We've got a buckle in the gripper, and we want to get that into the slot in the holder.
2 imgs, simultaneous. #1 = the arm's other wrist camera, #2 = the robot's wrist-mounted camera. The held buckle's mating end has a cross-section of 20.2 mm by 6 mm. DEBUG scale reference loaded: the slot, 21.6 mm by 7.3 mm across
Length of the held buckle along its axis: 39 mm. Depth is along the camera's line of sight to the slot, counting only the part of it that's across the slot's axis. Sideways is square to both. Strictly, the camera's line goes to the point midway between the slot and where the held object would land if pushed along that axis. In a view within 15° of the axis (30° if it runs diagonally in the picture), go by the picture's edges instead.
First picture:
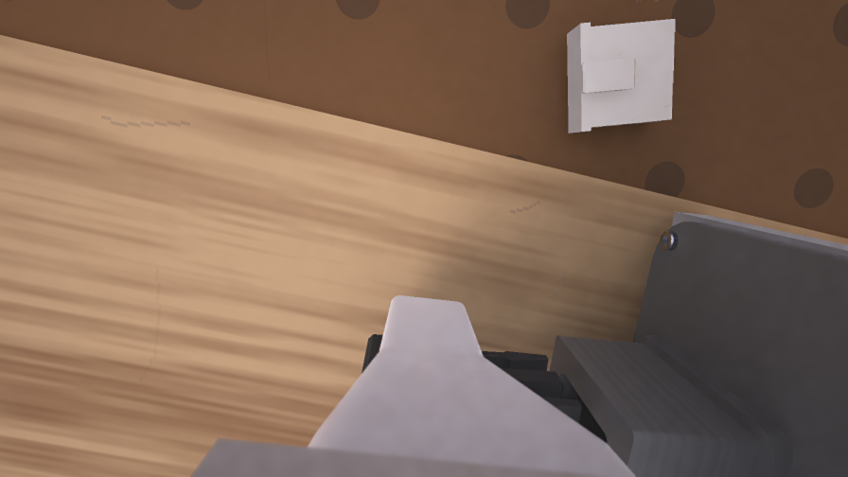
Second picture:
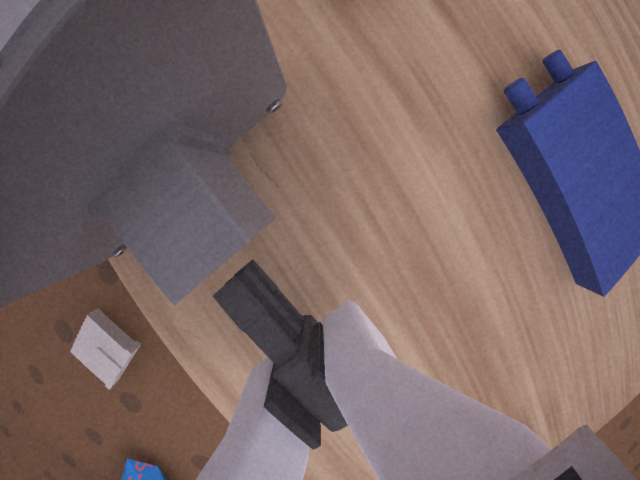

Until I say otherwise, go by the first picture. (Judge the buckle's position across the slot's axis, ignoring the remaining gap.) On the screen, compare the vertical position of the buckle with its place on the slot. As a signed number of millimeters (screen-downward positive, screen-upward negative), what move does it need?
+4.3 mm

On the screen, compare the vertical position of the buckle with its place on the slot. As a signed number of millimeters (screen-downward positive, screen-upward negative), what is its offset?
-4.3 mm
